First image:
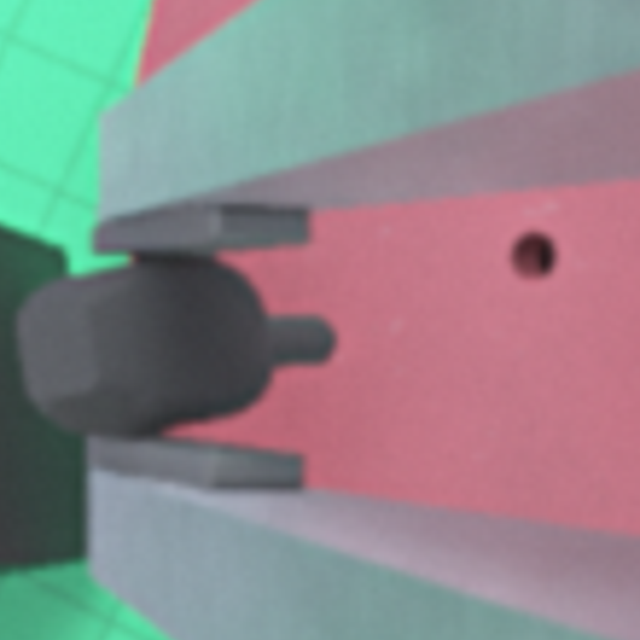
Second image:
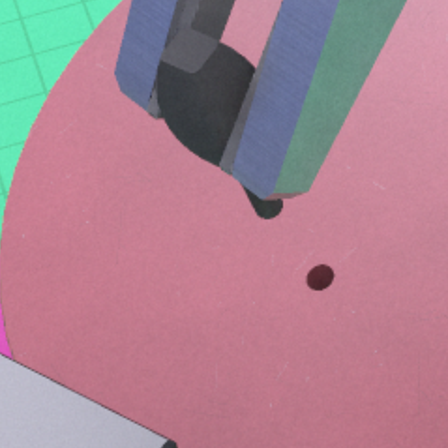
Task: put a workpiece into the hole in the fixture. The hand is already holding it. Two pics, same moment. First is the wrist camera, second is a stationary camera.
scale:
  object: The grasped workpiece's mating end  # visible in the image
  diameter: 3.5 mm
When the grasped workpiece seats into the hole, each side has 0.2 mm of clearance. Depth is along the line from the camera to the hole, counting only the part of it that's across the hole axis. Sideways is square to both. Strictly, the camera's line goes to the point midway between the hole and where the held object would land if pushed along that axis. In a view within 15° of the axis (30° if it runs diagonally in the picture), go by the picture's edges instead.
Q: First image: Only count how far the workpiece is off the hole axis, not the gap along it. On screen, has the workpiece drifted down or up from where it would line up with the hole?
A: Down
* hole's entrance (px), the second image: x=320, y=277
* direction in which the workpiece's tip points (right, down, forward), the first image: [0.57, -0.02, 0.82]
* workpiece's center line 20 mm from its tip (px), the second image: x=221, y=113
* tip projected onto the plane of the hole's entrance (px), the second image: x=343, y=318
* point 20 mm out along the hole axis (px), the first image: x=412, y=243
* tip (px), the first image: x=315, y=340
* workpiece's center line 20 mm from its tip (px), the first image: x=167, y=345

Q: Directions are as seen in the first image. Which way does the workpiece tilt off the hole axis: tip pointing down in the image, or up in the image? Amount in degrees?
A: up, 1°
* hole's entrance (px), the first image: x=533, y=256

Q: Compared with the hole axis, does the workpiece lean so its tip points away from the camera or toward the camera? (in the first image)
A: away

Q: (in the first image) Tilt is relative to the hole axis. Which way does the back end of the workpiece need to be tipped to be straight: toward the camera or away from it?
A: The back end needs to be tipped away from the camera.
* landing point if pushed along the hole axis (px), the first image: x=503, y=346
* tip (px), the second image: x=269, y=207

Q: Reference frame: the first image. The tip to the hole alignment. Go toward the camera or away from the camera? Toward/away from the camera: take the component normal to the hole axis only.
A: toward

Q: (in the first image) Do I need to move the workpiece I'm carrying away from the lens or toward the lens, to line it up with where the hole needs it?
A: I need to move it toward the lens.
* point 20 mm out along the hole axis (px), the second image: x=270, y=202

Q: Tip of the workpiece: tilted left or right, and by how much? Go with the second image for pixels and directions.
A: Left by 4°

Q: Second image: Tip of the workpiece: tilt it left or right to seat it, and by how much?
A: Right by 4°

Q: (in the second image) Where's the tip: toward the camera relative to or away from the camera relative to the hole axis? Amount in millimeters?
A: toward, 7.5 mm
